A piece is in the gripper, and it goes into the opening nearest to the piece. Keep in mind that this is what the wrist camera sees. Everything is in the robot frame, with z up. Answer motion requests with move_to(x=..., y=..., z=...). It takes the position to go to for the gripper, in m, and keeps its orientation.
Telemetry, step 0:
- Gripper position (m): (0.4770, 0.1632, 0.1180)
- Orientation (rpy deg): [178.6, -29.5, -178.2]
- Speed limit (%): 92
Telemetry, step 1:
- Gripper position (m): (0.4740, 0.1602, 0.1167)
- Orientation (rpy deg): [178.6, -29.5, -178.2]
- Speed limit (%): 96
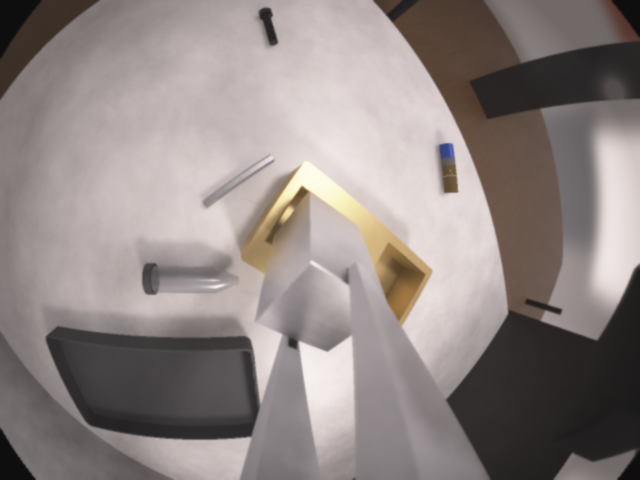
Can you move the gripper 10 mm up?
move_to(x=0.4740, y=0.1602, z=0.1267)
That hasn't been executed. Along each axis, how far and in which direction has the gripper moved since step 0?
(-0.0030, -0.0030, -0.0013)
